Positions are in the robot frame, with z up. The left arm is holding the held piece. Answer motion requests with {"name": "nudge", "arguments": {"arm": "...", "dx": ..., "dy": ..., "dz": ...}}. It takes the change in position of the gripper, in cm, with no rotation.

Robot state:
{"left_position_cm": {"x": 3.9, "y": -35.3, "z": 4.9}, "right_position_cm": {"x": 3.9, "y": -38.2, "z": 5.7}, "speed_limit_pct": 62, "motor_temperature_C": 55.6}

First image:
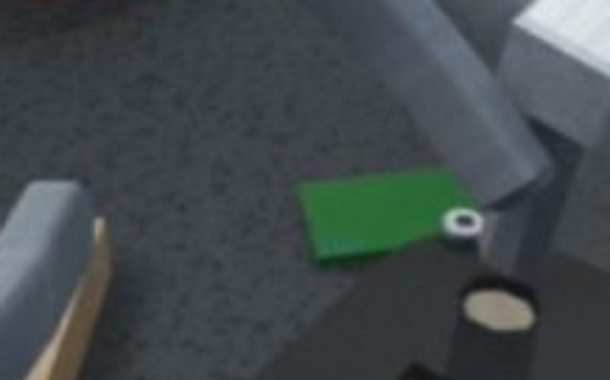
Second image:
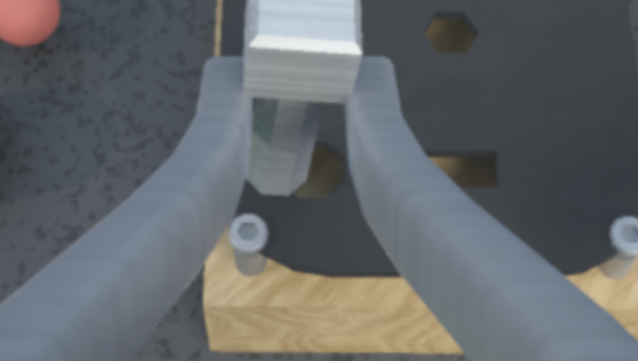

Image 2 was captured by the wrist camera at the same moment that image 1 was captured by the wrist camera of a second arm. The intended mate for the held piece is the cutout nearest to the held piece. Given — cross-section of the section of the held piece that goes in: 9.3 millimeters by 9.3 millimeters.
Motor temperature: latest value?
55.6 C
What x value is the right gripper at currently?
3.9 cm
